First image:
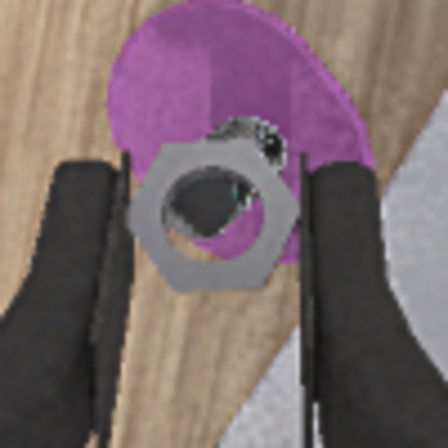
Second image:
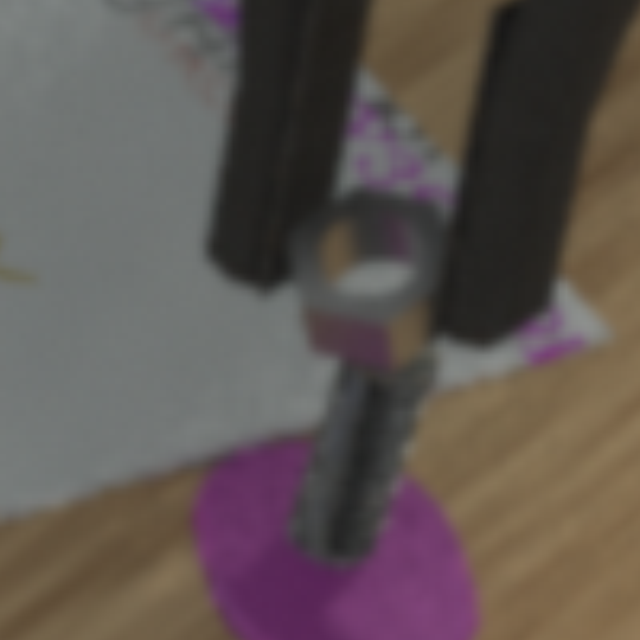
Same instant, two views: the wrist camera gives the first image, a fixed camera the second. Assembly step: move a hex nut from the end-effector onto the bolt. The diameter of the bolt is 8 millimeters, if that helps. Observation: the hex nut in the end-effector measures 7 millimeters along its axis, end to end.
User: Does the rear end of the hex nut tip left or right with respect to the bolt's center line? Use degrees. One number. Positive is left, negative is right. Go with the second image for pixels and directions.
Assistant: +16
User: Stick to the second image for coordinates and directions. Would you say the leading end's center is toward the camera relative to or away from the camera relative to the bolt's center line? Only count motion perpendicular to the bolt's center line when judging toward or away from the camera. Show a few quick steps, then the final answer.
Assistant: The second image: leading end at (379, 302), bolt at (393, 349)
The first image: leading end at (215, 222), bolt at (194, 201)
Let g be the gap along the axis, d the offset away from the second image's camera, and s the offset to the right in the second image
s ≈ -2.3 mm
In the second image it looks 3.4 mm out along the axis: 0.78 g + 0.63 d = 3.4
In the first image it looks 2.7 mm across the axis (right is positive): 0.86 d - 0.51 s = 2.7
Solving: g = 2.9 mm, d = 1.8 mm
Answer: away
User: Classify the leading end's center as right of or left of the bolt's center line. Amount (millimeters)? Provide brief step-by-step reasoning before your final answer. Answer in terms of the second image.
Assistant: Leading end at (379, 302), bolt at (393, 349)
Gap along the axis ≈ 2.9 mm
Pushed straight on, it lands at (370, 329)
Its miss has a component of 28.5 px left
Scale that way ≈ 12.16 px/mm
Offset = 28.5 / 12.16 = 2.3 mm
Answer: 2.3 mm left
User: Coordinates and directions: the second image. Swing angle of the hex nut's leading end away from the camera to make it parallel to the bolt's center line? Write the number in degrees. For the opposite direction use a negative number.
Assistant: -18
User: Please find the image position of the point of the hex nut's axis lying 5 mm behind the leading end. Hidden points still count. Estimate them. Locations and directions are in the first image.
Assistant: (213, 216)
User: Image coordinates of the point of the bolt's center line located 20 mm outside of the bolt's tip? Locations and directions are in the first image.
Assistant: (127, 258)
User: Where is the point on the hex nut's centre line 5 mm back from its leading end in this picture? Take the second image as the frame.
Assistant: (373, 266)
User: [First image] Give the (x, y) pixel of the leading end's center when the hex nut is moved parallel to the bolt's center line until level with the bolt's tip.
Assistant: (223, 214)
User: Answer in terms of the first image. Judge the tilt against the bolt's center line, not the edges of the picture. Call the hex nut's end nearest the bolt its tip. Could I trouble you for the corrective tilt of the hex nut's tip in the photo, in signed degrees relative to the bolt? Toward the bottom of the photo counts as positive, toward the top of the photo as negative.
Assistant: -21°
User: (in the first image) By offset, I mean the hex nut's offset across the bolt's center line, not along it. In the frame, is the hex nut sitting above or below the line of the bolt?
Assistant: Below
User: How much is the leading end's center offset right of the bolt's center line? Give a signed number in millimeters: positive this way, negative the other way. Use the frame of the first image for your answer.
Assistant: +2.7
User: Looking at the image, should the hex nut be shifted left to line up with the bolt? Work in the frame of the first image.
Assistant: Yes
